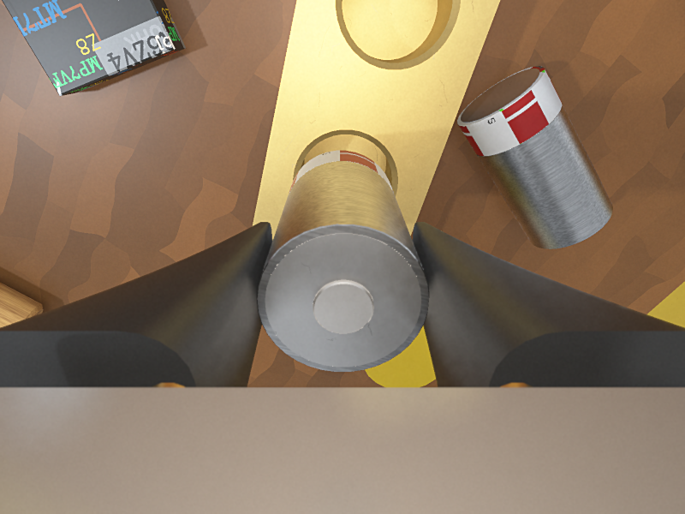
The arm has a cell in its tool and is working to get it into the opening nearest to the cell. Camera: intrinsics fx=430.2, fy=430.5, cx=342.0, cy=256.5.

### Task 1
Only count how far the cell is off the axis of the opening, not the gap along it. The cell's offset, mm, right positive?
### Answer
-1.6 mm
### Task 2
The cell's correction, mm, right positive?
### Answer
1.6 mm
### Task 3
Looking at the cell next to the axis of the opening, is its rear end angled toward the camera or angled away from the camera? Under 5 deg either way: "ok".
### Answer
ok
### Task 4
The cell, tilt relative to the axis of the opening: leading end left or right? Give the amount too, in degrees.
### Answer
Left, 1 deg
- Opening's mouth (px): [345, 183]
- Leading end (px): [341, 202]
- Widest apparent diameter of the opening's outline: 94 px
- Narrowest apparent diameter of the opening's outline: 91 px
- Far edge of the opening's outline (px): [345, 226]
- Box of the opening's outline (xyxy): [298, 135, 392, 226]
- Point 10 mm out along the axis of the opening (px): [345, 192]
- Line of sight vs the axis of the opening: 17 deg
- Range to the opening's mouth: 15.7 cm
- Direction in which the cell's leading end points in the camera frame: [-0.01, -0.44, 0.90]
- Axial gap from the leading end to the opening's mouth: 20.0 mm
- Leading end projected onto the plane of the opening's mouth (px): [341, 183]
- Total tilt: 1 deg
